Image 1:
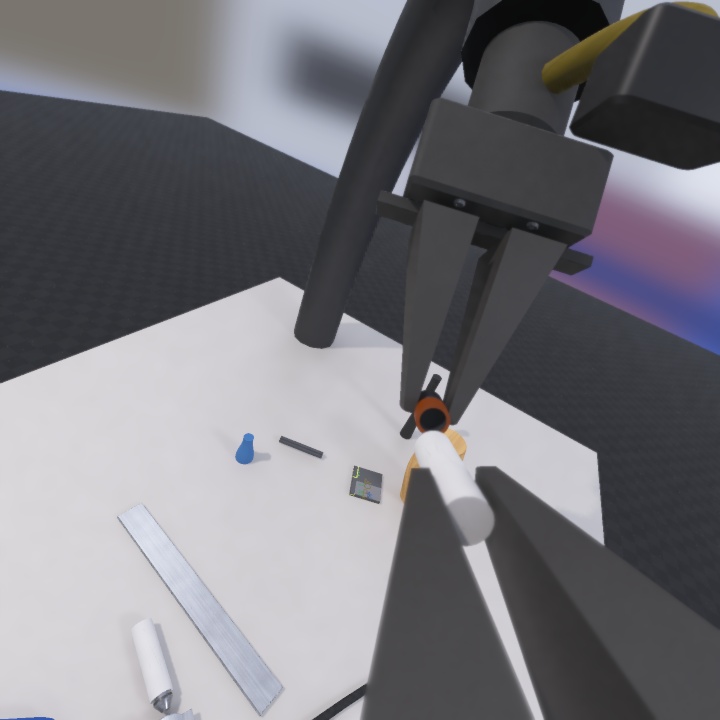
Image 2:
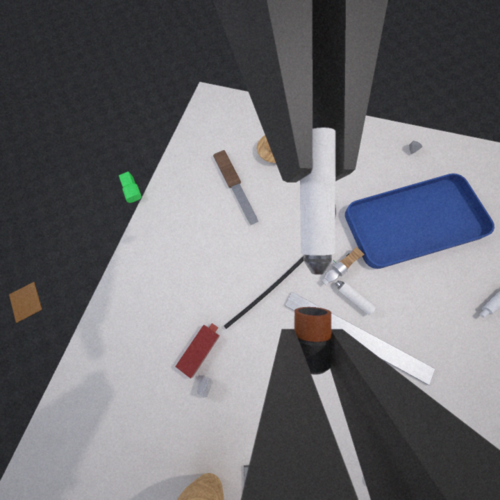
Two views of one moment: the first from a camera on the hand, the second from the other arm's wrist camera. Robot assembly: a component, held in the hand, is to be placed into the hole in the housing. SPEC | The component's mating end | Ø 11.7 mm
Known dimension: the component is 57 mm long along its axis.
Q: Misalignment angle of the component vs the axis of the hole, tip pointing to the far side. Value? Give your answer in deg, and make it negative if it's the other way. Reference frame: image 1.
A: 2
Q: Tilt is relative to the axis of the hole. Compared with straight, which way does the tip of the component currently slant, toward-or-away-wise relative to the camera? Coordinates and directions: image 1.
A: Away from the camera
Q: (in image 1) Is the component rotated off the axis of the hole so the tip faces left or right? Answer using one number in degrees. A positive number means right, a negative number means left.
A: -4
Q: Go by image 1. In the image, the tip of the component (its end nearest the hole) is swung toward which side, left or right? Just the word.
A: left
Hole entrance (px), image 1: (433, 420)
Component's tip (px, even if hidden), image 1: (428, 440)
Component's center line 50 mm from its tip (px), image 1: (459, 506)
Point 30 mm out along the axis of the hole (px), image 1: (443, 450)
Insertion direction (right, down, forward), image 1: [0.05, -0.21, 0.98]
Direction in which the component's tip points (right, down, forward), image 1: [0.00, -0.16, 0.99]
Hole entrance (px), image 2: (312, 311)
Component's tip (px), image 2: (317, 273)
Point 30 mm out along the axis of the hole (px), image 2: (313, 239)
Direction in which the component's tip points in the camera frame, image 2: [0.03, 0.99, 0.11]
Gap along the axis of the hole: 1.55 cm
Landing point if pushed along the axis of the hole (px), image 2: (317, 309)
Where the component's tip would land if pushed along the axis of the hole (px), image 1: (424, 425)
